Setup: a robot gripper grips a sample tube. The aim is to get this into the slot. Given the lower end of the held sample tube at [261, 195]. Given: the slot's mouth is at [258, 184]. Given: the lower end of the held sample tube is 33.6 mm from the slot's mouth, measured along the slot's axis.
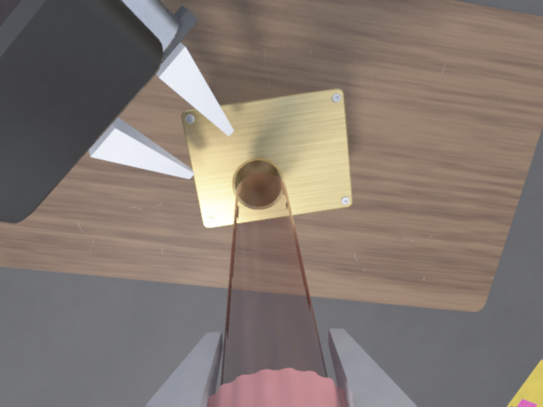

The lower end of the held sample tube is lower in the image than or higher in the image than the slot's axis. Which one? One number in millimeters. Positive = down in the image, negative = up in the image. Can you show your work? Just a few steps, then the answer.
Leading end at [261, 195], slot at [258, 184]
Gap along the axis ≈ 33.6 mm
Pushed straight in, it lands at [260, 184]
Its miss has a component of 0.1 px up in the image
Scale that way ≈ 1.51 px/mm
Offset = 0.1 / 1.51 = 0.1 mm
So: -0.1
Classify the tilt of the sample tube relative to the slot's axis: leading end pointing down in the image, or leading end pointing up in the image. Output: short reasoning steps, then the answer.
Leading end at [261, 195]
50 mm back along its center line: [265, 252]
If it were straight, that would be at [264, 222]
The difference has a component of 31.3 px down in the image
At about 2.31 px/mm, that's 31.3 / 2.31 = 13.5 mm
Its back end leans asin(13.5 / 50) = 16° that way, so its leading end points up in the image
So: up
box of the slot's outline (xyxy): [234, 160, 282, 207]
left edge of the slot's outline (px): [234, 184]
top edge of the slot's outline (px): [258, 160]
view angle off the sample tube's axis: 28°
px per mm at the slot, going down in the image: 1.5
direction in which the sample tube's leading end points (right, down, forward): [-0.06, -0.49, 0.87]
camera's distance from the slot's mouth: 21.3 cm
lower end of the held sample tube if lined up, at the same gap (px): [259, 195]
